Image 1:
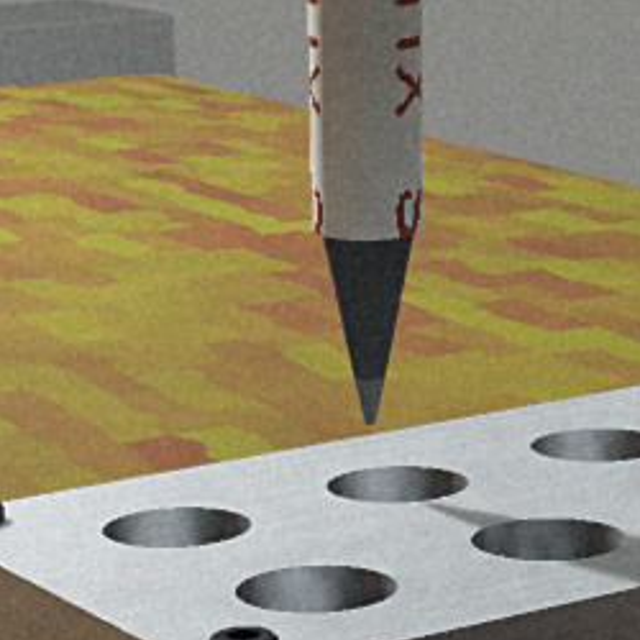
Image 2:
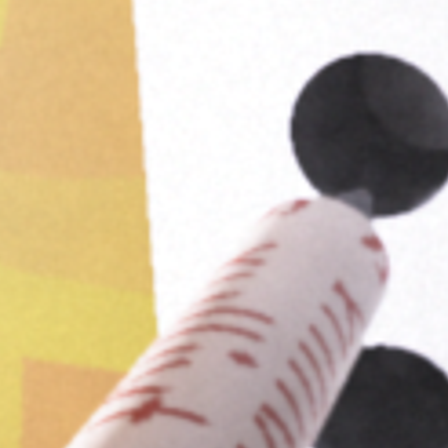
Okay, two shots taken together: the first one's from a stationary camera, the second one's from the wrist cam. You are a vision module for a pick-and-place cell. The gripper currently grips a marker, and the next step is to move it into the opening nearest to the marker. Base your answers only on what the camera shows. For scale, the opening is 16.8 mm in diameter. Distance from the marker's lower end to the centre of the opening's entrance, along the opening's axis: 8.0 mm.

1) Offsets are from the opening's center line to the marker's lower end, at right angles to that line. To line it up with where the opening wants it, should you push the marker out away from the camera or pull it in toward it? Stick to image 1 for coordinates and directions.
Push out

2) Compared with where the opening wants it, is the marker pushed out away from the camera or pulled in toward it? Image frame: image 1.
Pulled in

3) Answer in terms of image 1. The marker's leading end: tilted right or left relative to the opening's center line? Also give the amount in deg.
left, 1°

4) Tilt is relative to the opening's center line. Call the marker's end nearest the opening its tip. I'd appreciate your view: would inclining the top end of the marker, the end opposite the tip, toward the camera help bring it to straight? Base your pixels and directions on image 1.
No
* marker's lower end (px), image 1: (370, 423)
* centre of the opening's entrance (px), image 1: (397, 484)
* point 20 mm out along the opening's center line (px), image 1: (393, 315)
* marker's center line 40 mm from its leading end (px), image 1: (366, 73)
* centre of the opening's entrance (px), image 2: (374, 136)
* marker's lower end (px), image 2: (362, 195)
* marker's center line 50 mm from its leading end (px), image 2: (238, 386)
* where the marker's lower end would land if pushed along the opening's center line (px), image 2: (381, 175)
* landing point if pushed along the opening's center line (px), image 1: (371, 490)

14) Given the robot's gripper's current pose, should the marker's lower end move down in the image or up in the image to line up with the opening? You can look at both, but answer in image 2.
up

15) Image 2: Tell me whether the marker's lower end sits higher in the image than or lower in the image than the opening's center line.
lower
